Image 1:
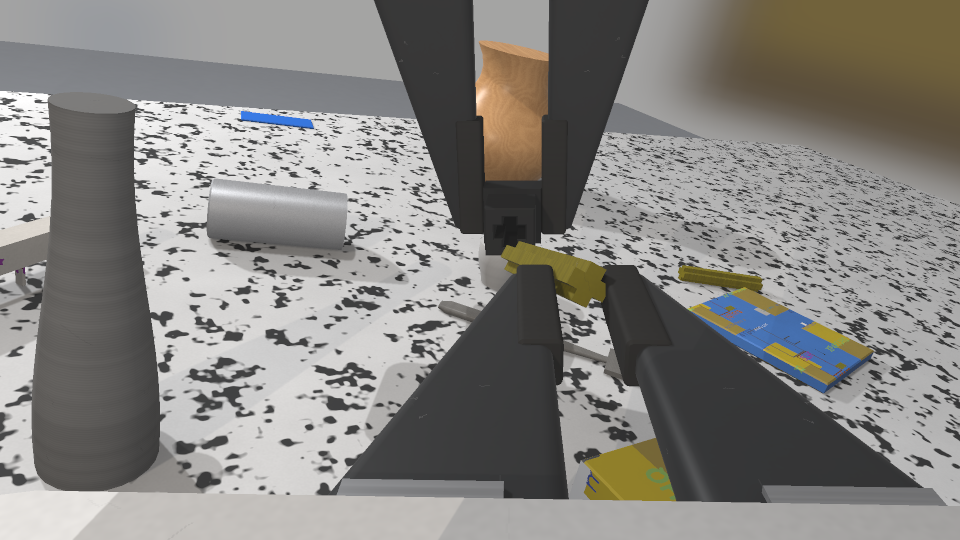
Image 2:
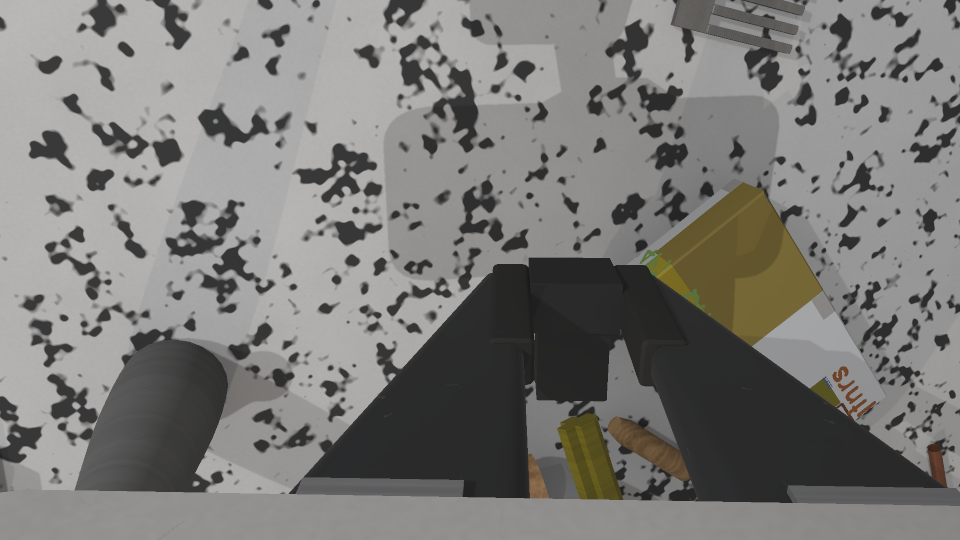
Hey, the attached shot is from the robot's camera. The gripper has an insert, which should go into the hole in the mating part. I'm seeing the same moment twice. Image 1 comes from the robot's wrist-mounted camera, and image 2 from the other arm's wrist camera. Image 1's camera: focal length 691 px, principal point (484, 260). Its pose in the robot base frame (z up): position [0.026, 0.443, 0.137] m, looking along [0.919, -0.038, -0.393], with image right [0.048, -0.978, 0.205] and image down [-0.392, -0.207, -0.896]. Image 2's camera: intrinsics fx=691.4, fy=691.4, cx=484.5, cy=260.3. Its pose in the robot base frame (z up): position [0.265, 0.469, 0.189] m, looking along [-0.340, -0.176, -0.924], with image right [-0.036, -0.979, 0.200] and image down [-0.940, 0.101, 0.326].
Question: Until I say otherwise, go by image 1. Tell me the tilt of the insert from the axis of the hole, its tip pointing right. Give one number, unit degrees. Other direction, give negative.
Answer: -16
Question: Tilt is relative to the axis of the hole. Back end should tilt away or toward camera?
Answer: away
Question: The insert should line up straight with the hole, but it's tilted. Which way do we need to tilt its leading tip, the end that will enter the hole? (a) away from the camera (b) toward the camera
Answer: b
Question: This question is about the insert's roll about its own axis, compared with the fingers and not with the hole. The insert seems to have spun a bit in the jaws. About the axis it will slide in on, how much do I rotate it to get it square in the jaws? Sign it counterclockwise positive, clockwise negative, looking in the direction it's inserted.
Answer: 29°
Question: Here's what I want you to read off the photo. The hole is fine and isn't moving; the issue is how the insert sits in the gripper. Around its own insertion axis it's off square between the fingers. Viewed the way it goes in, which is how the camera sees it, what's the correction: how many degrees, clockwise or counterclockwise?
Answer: 29 degrees counterclockwise
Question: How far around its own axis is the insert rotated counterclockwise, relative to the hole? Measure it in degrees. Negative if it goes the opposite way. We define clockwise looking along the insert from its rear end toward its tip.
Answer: -31
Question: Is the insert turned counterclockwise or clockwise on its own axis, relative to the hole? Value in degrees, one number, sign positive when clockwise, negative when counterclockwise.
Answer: 31
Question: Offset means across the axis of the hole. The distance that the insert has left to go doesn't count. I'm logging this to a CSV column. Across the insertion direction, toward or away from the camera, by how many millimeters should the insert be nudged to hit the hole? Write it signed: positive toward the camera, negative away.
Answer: 3
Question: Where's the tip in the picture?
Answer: (517, 258)
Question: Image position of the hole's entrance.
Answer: (509, 232)
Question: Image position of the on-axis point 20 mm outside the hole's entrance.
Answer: (505, 259)
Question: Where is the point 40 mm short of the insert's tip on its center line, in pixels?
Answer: (574, 279)
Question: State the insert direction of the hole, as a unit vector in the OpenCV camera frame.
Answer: [0.08, -0.35, 0.93]
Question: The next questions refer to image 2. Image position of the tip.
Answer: (576, 421)
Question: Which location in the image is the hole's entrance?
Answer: (568, 385)
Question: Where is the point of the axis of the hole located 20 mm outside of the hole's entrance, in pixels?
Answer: (565, 473)
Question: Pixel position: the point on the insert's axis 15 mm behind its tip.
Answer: (598, 489)
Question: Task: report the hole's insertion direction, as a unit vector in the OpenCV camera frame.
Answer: [0.00, -0.95, -0.30]
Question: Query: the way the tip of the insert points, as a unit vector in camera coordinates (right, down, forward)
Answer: [-0.31, -0.95, -0.04]
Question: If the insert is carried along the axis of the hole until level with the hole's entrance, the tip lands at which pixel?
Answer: (578, 377)
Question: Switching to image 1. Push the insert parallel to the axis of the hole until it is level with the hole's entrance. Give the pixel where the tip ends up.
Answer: (518, 245)
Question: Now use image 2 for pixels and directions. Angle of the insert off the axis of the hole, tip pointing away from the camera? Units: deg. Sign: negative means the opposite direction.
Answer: 12
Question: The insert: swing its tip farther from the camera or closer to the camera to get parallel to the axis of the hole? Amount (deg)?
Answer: Closer, 12°
